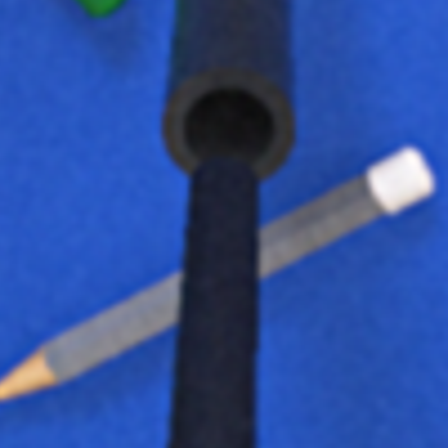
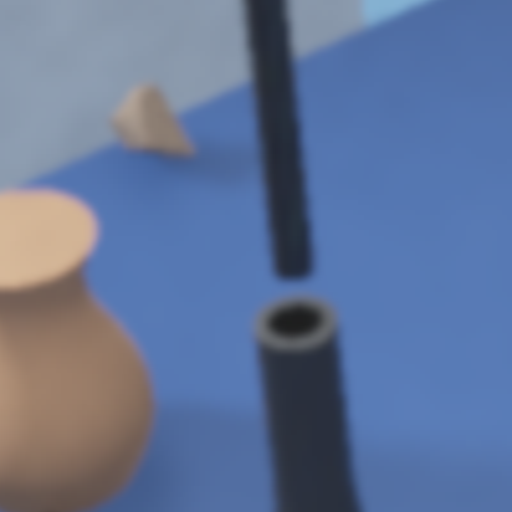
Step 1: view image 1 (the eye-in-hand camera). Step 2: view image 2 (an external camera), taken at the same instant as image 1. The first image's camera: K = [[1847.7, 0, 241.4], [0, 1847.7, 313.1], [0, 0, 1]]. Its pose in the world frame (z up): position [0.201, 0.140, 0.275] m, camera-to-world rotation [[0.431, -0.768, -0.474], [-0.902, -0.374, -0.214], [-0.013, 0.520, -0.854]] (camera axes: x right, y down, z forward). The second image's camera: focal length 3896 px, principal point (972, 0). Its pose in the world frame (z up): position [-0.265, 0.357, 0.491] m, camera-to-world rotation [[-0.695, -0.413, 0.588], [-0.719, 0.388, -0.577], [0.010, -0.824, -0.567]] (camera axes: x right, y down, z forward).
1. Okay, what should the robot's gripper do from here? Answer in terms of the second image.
It's lined up and straight, so slide it straight in.
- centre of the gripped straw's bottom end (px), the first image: (224, 189)
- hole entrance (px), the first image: (228, 129)
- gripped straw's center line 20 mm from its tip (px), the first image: (218, 305)
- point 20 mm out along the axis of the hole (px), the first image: (224, 231)
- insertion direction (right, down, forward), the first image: [0.01, -0.52, 0.85]
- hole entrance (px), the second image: (295, 321)
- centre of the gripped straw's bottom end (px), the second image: (293, 268)
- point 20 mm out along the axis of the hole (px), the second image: (283, 216)
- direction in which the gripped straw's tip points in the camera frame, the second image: [-0.02, 0.82, 0.57]
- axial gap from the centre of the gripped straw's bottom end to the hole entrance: 10.5 mm
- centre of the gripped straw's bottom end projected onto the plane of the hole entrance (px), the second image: (300, 323)
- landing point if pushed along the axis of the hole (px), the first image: (226, 137)
